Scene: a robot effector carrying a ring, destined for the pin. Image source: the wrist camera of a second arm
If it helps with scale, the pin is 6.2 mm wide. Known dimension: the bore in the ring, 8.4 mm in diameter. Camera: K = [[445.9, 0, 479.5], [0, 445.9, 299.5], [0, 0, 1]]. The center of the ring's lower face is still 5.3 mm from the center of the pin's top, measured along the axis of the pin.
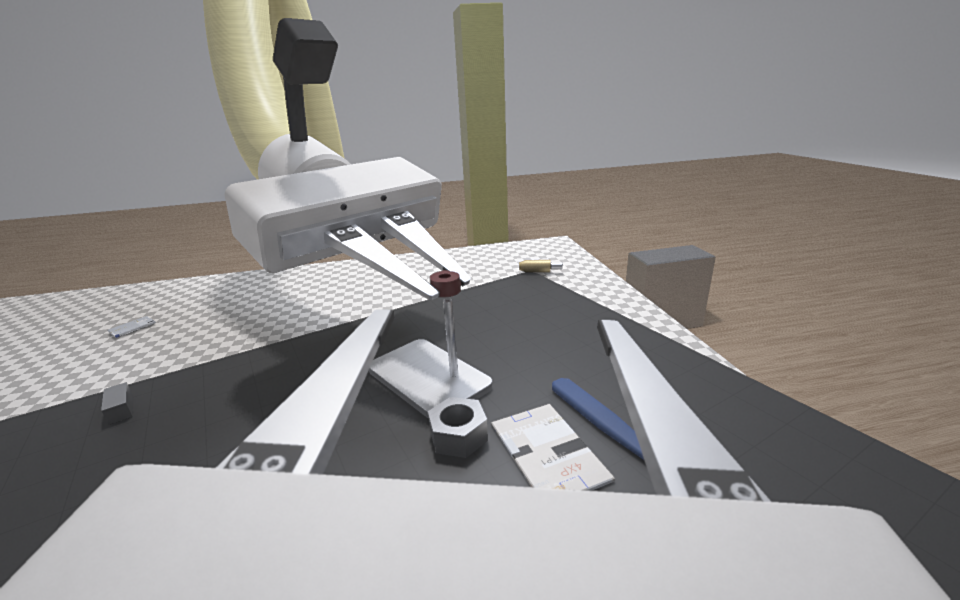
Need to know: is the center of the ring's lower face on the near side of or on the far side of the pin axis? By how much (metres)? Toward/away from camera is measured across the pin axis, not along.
0.0007 m to the far side
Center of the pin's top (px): (447, 298)
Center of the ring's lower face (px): (446, 291)
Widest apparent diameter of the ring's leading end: 30 px
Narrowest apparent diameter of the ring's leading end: 12 px
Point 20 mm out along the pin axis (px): (445, 270)
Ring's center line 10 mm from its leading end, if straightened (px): (444, 277)
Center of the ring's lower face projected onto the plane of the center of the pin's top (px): (446, 298)
